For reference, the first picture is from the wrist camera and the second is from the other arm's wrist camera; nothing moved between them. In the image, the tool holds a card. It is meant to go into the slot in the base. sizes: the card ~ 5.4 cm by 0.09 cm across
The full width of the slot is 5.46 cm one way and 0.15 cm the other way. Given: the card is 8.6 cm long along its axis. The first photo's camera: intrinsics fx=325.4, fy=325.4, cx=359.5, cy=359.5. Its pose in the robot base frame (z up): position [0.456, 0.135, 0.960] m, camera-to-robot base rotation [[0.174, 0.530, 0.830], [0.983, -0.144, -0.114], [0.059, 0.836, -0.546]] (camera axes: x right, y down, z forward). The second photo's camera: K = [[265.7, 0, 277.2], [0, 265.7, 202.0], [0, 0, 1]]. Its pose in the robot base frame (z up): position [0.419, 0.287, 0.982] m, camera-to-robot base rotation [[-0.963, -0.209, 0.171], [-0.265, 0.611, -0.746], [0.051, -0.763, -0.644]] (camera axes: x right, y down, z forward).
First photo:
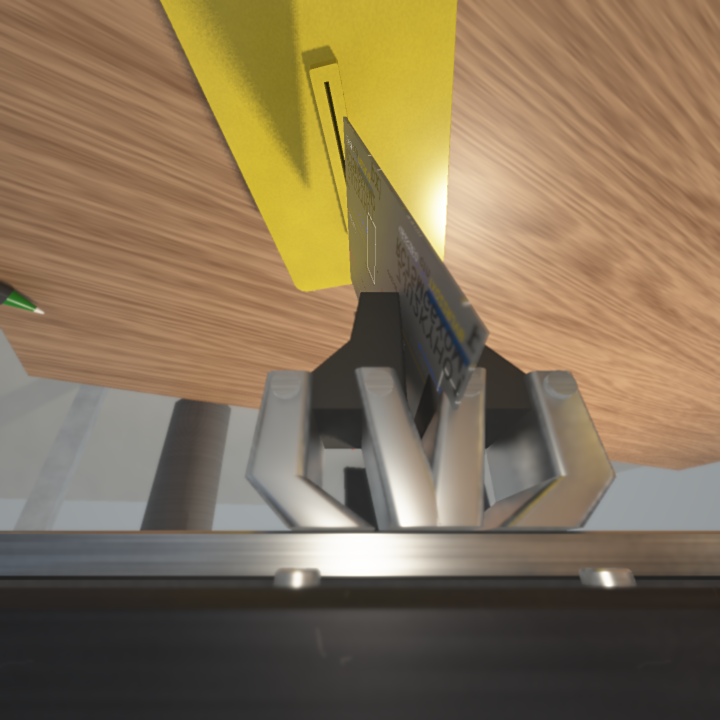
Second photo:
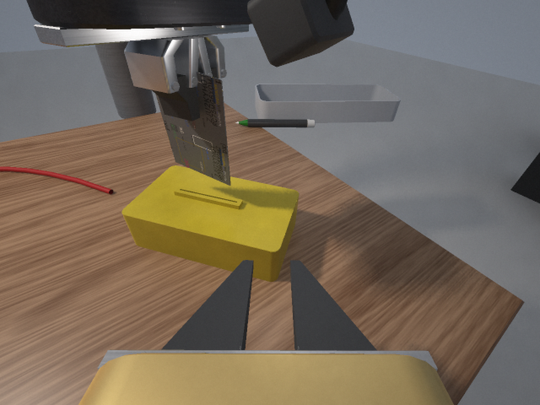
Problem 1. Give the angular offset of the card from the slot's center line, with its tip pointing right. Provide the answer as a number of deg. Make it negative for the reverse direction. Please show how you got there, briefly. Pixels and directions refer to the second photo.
Tip at (202, 173)
30 mm back along its center line: (196, 144)
If it were straight, that would be at (197, 140)
The difference has a component of 1.1 px left
At about 1.4 px/mm, that's 1.1 / 1.4 = 0.8 mm
Its tail end leans asin(0.8 / 30) = 2° that way, so its tip points right
Answer: 2
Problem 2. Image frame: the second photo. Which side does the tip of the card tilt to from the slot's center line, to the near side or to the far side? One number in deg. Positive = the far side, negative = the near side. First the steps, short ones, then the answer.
Tip at (202, 173)
30 mm back along its center line: (196, 144)
If it were straight, that would be at (197, 140)
The difference has a component of 3.6 px to the near side
At about 0.63 px/mm, that's 3.6 / 0.63 = 5.7 mm
Its tail end leans asin(5.7 / 30) = 11° that way, so its tip points to the far side
Answer: 11
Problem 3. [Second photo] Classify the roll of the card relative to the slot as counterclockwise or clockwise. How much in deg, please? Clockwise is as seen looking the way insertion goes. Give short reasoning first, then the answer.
Across its tip, its midline runs from (177, 162) to (229, 185)
Matched to the slot, that would run from (174, 165) to (231, 181)
So it's rolled about 10° clockwise
Answer: Clockwise, 10°
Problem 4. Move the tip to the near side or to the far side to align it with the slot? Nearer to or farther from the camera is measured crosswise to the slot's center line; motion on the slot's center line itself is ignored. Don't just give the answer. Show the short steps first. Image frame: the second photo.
The second photo: tip at (202, 173), slot at (207, 195)
The first photo: tip at (348, 212), slot at (345, 171)
Let g be the gap along the axis, d the offset away from the second photo's camera, and s the offset to the right in the second photo
s ≈ -1.6 mm
In the second photo it looks 18.5 mm out along the axis: 0.79 g + 0.62 d = 18.5
In the first photo it looks 0.3 mm across the axis (right is positive): -0.76 d - 0.65 s = 0.3
Solving: g = 22.7 mm, d = 1.0 mm
Answer: Near side
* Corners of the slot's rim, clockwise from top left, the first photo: (324, 85), (329, 84), (359, 231), (356, 232)
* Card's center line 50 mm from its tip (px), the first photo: (388, 307)
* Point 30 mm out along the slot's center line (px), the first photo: (348, 220)
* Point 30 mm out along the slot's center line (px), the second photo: (203, 166)
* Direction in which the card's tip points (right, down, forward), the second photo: [-0.08, 0.62, 0.78]
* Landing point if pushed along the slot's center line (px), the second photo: (205, 195)
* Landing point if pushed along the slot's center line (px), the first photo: (346, 176)
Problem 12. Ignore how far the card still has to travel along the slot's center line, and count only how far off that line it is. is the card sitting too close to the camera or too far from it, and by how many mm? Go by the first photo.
too far from the camera, 1.9 mm
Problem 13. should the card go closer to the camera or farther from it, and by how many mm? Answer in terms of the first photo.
closer to the camera, 1.9 mm
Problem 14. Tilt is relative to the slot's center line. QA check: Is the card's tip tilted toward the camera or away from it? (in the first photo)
The tip is tilted 6° away from the camera.
